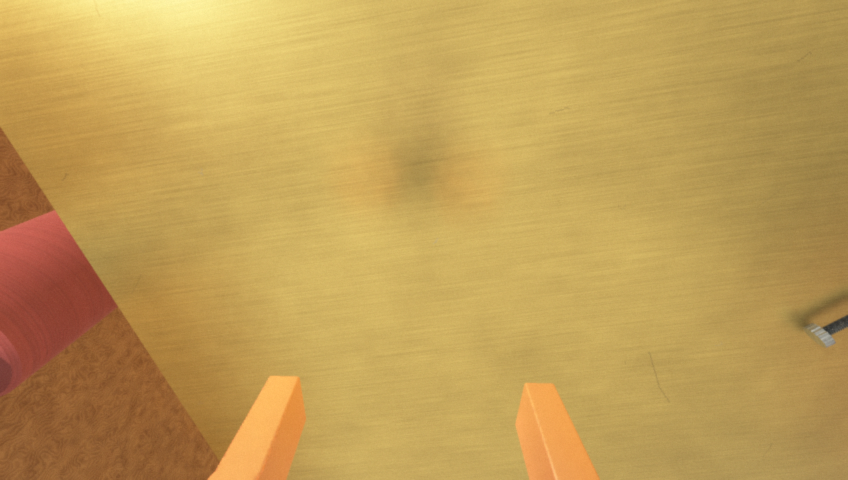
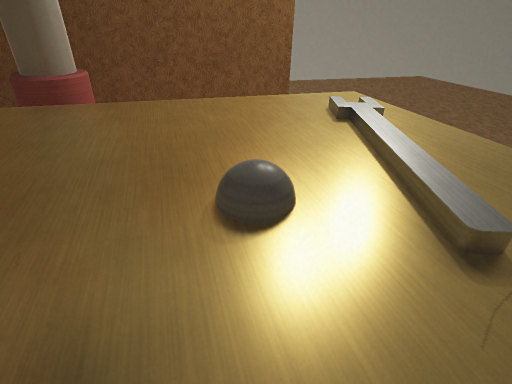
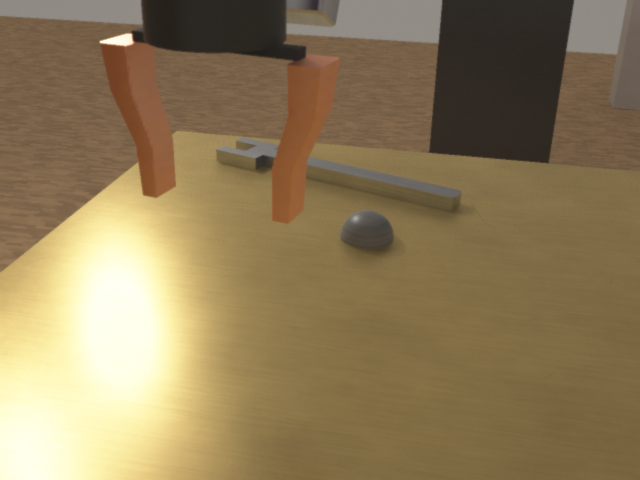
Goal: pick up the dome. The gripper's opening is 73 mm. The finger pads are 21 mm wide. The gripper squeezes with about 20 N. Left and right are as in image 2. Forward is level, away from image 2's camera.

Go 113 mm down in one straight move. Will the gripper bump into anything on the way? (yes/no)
yes
